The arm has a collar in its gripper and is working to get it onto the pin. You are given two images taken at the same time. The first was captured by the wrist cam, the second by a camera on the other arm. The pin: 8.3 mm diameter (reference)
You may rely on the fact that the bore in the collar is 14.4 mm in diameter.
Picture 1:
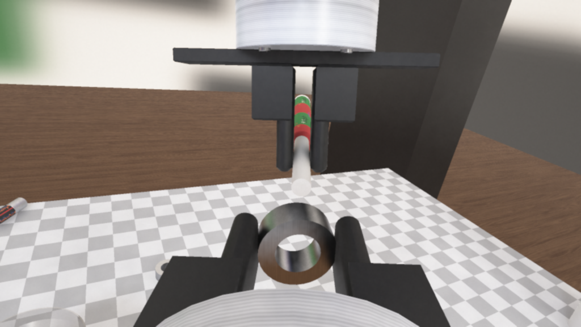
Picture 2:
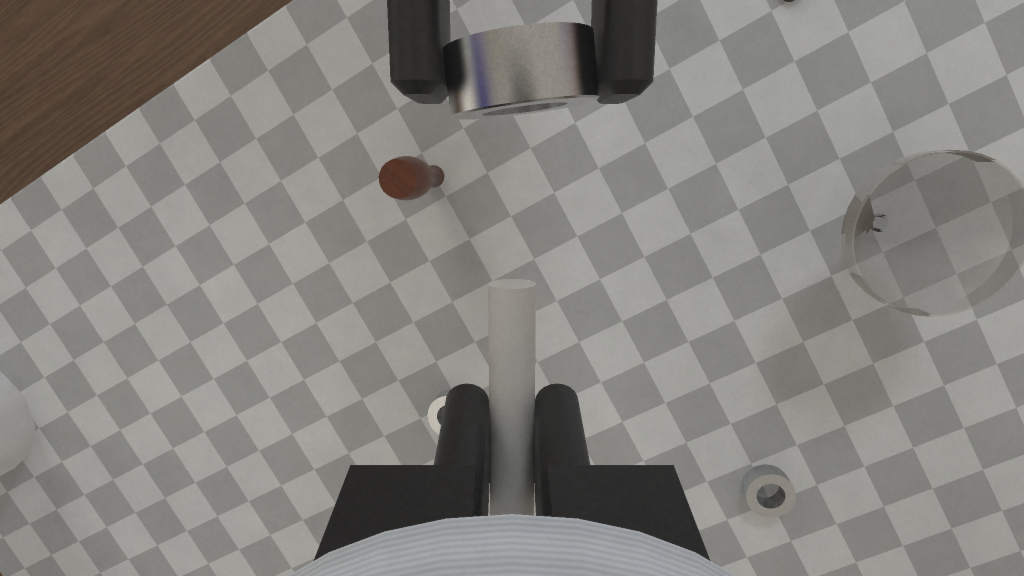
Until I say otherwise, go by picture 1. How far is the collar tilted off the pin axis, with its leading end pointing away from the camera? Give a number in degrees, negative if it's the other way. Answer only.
0
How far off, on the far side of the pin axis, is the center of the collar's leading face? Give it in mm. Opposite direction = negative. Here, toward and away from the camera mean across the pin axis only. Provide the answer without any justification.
2.6
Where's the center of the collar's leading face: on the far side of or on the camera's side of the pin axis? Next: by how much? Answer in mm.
2.6 mm to the far side
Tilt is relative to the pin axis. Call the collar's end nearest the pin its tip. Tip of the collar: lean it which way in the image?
Right
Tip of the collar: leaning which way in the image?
Left
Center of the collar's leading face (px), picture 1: (294, 233)
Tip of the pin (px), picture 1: (301, 187)
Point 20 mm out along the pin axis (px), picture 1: (301, 212)
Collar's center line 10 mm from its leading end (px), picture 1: (297, 252)
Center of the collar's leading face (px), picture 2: (524, 109)
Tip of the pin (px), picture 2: (511, 283)
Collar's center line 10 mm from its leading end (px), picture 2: (517, 46)
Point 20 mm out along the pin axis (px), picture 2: (511, 166)
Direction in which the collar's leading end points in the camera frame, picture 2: [0.12, 0.97, 0.21]
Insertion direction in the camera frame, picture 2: [0.00, 0.98, 0.22]
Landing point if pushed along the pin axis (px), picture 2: (524, 280)
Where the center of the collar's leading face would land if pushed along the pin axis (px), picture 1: (295, 193)
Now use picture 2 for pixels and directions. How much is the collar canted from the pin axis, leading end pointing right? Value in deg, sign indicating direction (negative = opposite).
7
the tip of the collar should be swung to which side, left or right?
left
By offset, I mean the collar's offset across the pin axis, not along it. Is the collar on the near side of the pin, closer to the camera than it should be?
No
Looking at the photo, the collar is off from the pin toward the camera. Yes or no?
No
